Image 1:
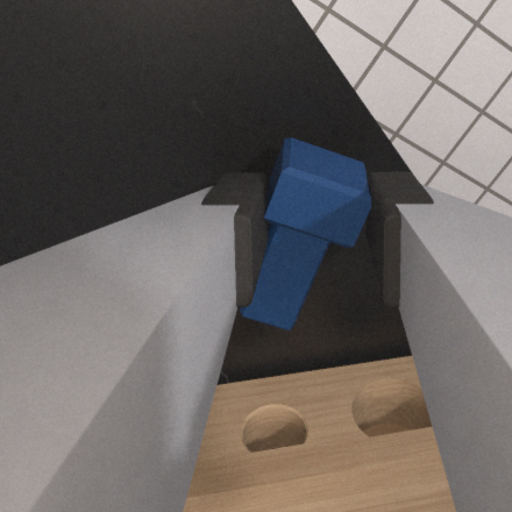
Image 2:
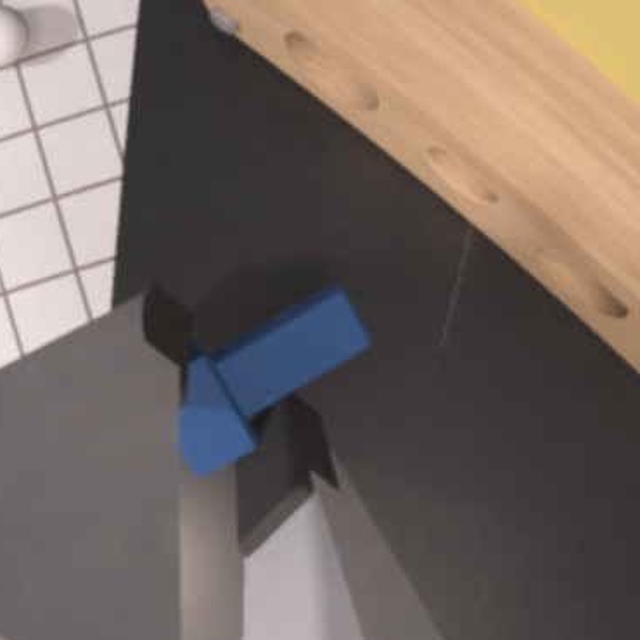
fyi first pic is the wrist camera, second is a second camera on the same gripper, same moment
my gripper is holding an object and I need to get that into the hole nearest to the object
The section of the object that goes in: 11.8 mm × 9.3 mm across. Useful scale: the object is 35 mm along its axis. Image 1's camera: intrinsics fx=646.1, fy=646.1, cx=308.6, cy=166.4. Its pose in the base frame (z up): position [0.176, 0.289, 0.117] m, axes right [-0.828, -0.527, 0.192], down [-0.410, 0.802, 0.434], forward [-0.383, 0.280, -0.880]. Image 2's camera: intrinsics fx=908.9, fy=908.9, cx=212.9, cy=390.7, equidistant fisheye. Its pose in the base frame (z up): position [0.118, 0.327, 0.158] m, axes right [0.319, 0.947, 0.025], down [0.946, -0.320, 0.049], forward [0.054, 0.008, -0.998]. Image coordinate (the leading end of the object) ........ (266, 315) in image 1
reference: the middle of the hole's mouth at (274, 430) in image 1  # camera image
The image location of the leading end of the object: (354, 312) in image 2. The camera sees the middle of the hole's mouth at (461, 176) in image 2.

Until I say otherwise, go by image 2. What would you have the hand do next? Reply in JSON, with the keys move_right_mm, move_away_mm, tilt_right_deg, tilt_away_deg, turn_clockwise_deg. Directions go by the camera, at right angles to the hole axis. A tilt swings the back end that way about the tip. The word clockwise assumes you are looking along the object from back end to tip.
{"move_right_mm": 0.2, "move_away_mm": -3.4, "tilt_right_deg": 21, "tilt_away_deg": 3, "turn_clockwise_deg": -12}

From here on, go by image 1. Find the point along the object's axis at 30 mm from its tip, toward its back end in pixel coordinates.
(319, 186)

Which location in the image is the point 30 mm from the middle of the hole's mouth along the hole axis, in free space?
(269, 319)

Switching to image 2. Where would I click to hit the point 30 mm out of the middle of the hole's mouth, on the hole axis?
(350, 320)

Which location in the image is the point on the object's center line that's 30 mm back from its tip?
(192, 408)

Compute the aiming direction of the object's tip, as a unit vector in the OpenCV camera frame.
[0.86, -0.51, 0.00]

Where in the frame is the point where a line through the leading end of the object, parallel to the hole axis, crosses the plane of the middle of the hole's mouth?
(456, 180)

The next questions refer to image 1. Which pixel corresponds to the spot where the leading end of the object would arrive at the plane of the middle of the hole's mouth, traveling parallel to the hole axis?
(271, 418)

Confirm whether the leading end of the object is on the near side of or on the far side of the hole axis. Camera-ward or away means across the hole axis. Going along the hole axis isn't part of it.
far side
